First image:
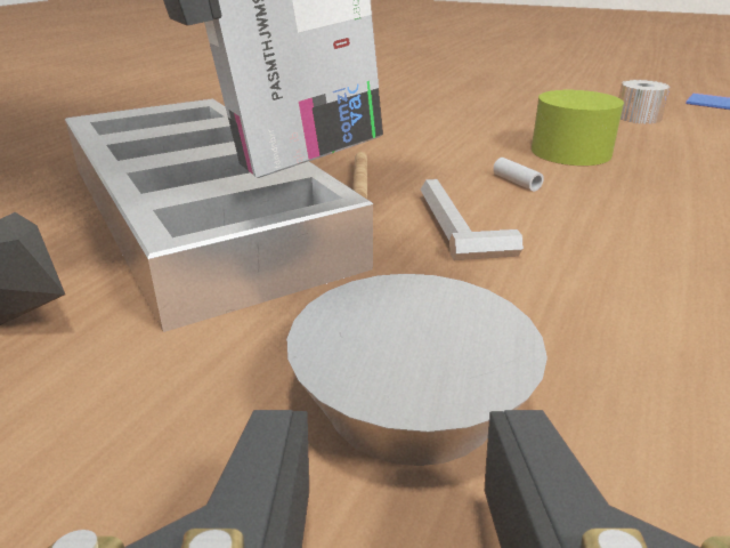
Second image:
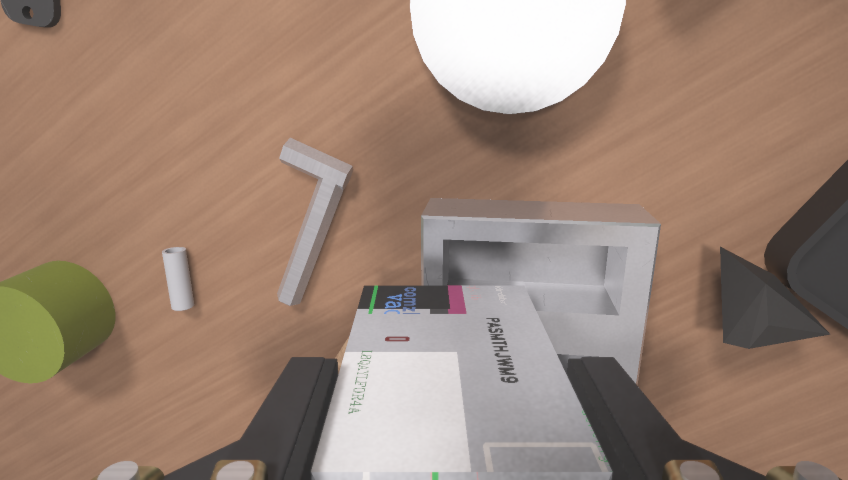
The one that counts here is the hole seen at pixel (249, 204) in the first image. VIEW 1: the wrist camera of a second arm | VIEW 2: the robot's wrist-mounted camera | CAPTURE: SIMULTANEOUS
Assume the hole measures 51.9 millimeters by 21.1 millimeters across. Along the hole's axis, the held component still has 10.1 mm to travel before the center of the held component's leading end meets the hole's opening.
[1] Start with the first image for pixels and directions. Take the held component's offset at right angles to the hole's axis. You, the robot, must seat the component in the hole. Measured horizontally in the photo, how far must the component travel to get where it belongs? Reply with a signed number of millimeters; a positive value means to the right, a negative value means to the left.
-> -20.4 mm

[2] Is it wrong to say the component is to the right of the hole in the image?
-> No

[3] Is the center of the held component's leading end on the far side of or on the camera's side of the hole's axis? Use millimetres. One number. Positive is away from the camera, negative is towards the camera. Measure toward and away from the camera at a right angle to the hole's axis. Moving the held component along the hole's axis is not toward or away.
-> 15.1

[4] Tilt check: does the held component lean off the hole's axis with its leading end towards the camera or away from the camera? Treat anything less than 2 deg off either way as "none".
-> away

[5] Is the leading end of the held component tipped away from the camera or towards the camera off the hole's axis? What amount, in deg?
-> 3 deg away

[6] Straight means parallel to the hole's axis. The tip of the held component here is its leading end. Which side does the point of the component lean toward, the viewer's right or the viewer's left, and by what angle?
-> The viewer's right, 7°
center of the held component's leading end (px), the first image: (313, 151)
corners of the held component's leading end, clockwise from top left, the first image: (244, 166), (360, 128), (379, 137), (258, 178)
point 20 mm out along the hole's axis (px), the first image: (242, 138)
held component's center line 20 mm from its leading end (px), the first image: (302, 88)
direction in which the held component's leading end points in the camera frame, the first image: [0.11, 0.82, 0.56]
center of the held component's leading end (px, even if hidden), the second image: (443, 306)
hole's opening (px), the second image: (531, 277)
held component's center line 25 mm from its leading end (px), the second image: (447, 351)
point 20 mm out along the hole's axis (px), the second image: (536, 306)
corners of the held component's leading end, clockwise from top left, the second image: (368, 287), (519, 287), (517, 324), (369, 324)
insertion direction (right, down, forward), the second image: [0.13, -0.30, 0.94]
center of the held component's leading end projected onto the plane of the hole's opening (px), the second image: (446, 292)
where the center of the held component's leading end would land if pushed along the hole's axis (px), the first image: (314, 181)

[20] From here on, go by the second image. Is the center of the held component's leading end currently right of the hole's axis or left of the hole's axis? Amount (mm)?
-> 24.6 mm left

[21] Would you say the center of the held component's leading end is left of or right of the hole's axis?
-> left
